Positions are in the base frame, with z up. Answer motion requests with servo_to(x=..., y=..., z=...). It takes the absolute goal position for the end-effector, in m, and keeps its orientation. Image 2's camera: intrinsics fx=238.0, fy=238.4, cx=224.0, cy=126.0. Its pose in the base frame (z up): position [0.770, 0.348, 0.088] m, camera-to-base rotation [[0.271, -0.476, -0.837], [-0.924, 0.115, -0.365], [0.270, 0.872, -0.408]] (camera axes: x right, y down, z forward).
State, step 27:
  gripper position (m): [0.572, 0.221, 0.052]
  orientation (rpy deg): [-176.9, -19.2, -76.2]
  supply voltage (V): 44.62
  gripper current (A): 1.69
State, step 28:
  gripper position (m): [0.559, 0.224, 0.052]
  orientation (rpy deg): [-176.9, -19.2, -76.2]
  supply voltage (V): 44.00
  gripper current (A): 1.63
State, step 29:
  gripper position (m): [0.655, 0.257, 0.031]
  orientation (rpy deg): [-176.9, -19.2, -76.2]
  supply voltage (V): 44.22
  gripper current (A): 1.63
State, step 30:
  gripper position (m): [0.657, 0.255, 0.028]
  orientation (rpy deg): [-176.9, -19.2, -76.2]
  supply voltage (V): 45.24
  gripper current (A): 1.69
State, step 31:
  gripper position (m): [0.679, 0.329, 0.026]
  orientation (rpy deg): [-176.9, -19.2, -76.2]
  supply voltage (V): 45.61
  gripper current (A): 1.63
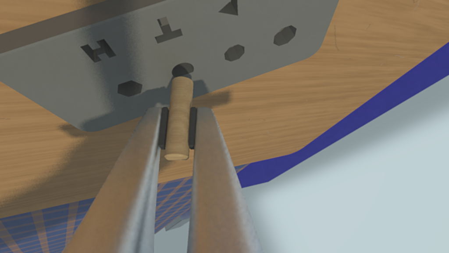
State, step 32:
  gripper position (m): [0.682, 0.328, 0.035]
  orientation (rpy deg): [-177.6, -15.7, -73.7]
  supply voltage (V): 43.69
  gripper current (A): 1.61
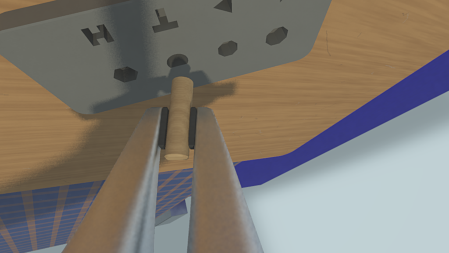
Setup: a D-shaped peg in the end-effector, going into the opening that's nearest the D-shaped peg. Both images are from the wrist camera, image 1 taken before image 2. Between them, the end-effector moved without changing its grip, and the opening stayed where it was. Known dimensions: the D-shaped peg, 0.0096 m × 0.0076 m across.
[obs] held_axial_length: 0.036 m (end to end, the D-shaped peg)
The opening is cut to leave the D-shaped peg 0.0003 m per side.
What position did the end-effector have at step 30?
[0.657, 0.255, 0.028]
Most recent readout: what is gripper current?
1.61 A
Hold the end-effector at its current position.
servo_to(x=0.682, y=0.328, z=0.035)
